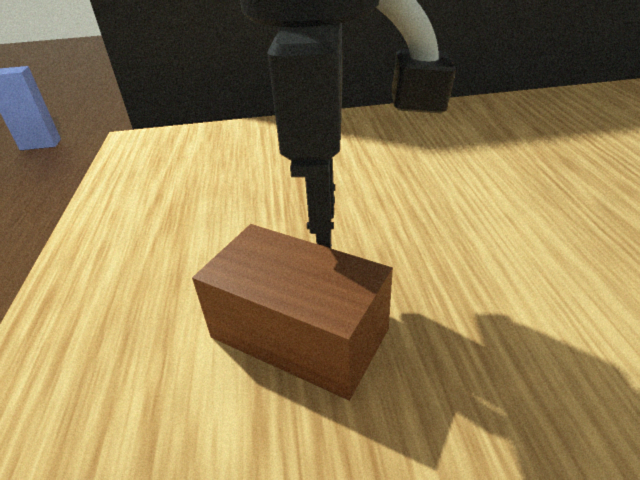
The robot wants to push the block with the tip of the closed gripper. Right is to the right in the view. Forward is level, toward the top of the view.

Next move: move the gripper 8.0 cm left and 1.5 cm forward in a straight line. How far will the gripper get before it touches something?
About 0.7 cm
